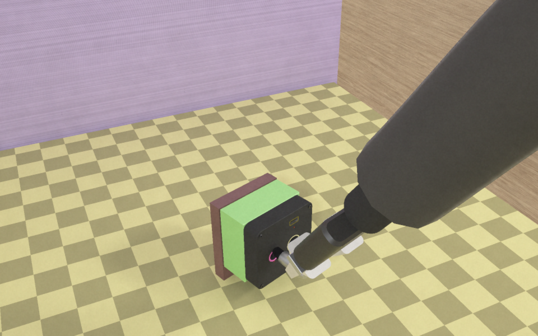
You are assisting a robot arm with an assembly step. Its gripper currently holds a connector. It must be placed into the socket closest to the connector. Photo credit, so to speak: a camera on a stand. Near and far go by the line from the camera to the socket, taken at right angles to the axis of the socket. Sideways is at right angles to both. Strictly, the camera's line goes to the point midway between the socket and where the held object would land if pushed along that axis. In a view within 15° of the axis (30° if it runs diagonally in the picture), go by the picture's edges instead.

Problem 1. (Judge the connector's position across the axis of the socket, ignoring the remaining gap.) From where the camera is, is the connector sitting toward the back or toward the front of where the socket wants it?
front
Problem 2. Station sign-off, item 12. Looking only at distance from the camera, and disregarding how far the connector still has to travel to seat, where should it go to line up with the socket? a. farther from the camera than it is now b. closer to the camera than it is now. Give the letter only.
a
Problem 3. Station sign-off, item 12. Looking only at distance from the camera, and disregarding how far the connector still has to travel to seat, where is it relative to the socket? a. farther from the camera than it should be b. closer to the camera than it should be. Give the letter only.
b
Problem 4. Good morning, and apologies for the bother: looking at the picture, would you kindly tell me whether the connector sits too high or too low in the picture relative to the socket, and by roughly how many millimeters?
Too high, by 5.3 mm
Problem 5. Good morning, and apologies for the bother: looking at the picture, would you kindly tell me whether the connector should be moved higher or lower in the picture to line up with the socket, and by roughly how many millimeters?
Lower, by 5.3 mm
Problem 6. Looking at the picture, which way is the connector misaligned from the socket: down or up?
Up
